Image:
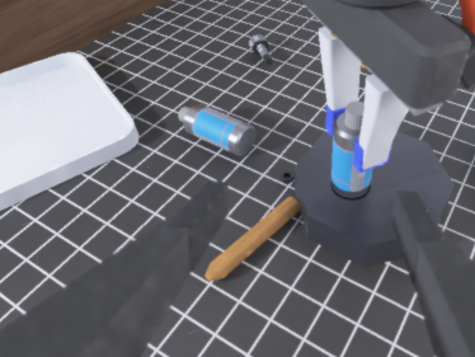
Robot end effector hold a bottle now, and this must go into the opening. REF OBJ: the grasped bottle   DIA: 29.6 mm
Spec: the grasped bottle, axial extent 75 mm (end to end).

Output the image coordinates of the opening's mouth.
[350, 184]
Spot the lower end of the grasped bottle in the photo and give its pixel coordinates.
[350, 184]
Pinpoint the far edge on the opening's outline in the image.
[352, 169]
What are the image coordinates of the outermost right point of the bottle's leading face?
[367, 186]
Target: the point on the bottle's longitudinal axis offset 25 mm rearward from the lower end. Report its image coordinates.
[352, 162]
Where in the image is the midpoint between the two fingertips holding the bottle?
[356, 144]
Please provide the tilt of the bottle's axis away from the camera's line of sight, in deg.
40
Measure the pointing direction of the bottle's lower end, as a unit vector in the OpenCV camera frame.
[-0.01, 0.69, 0.73]
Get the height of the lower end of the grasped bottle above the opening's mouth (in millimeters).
0.2
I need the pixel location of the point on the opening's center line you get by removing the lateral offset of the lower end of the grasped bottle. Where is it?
[350, 184]
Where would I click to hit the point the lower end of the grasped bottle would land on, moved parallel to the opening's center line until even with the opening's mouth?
[350, 184]
